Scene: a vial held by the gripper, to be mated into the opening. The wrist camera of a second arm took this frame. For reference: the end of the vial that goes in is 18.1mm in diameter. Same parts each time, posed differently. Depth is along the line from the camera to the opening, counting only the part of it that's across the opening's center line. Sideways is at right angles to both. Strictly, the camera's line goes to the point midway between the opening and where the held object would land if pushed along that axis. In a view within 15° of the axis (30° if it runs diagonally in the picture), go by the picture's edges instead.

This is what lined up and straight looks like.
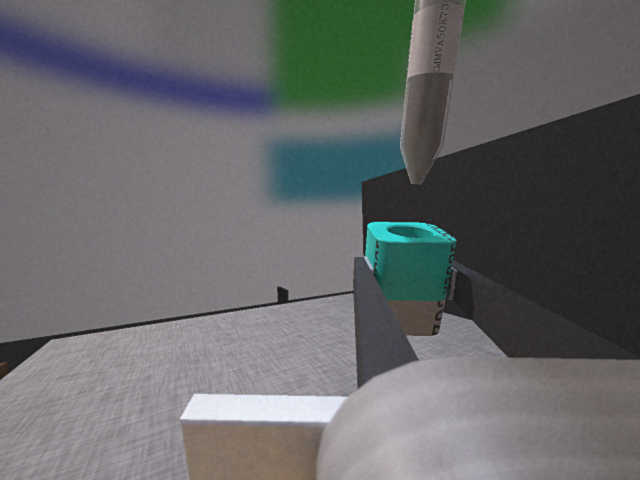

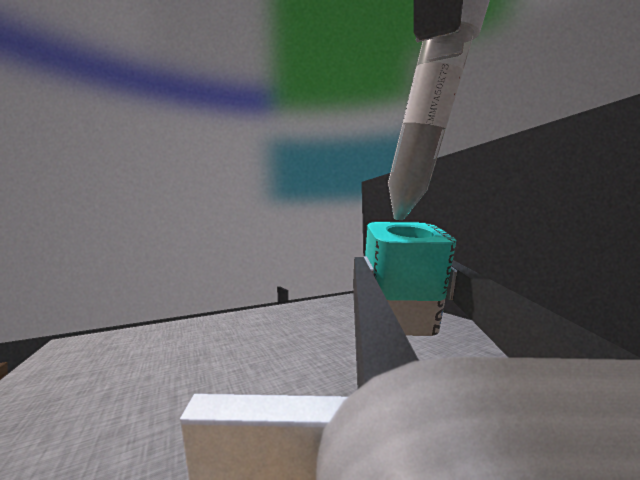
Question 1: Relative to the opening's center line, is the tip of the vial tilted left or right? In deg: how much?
left, 8°

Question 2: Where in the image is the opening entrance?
(410, 230)

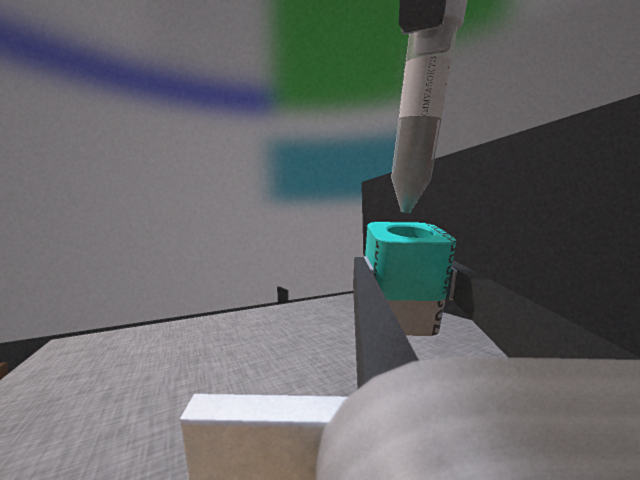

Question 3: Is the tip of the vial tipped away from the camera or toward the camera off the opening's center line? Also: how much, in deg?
0°

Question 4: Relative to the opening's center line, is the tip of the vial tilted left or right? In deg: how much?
left, 2°

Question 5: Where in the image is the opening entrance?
(410, 230)

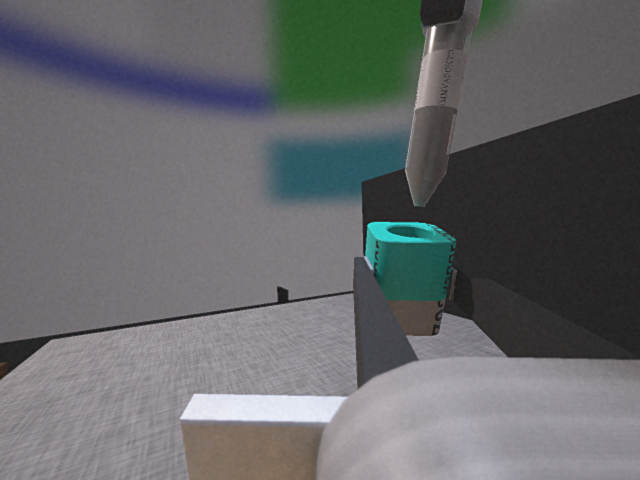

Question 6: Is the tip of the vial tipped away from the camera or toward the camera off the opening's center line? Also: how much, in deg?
toward, 9°

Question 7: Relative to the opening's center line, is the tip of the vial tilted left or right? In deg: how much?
left, 2°

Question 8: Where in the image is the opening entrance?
(410, 230)

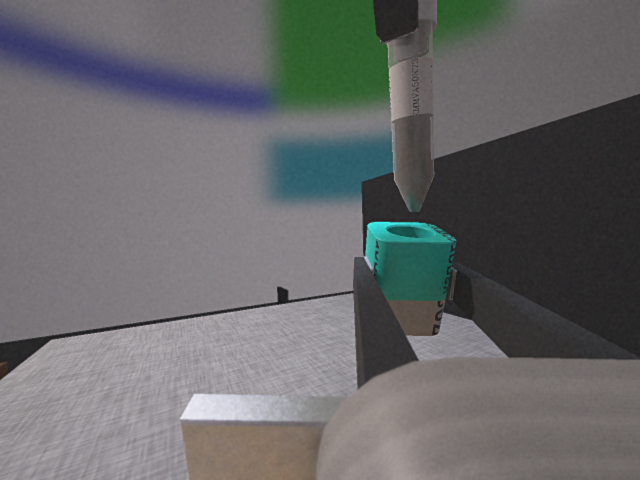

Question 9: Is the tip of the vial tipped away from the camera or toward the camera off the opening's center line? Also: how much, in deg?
toward, 2°

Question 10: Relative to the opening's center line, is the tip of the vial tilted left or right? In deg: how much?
right, 9°

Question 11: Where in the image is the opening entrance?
(410, 230)

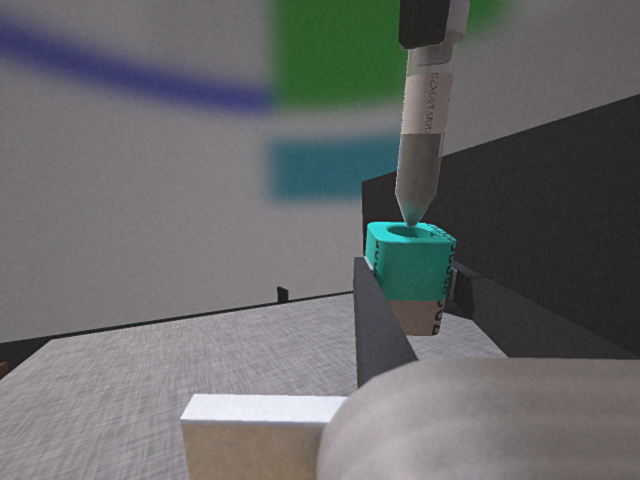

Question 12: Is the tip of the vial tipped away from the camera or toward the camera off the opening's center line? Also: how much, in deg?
away, 2°

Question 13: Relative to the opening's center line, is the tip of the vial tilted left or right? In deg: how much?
0°

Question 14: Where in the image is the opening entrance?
(410, 230)
